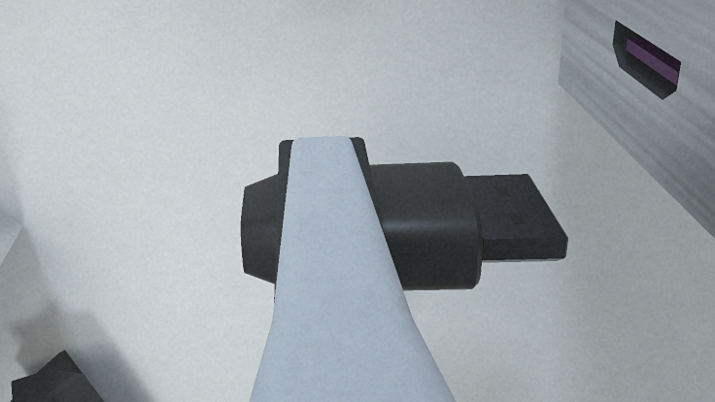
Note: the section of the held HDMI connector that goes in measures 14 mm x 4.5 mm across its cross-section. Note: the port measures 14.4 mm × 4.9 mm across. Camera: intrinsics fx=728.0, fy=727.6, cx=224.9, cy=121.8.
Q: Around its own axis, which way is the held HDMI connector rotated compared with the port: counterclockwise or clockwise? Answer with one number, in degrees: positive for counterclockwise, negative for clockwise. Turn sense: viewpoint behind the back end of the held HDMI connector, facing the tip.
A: -0.3
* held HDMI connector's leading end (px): (546, 219)
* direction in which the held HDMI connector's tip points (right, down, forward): [0.99, -0.04, -0.11]
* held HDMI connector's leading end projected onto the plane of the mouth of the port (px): (625, 215)
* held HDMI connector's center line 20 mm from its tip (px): (370, 224)
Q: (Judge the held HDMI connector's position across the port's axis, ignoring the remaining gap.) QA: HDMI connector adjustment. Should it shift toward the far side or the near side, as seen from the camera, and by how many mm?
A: Near side, 7.6 mm
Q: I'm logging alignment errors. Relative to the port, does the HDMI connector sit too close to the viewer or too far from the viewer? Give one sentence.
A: It sits too far from the viewer.
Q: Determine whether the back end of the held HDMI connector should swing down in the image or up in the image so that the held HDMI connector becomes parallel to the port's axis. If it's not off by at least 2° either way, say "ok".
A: ok
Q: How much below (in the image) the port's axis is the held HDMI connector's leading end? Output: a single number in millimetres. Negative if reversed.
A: +16.8
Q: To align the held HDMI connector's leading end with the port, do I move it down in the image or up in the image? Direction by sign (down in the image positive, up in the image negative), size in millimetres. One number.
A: -16.8
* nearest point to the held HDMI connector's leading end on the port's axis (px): (556, 67)
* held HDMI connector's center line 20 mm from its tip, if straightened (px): (370, 229)
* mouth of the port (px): (642, 61)
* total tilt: 1.8°
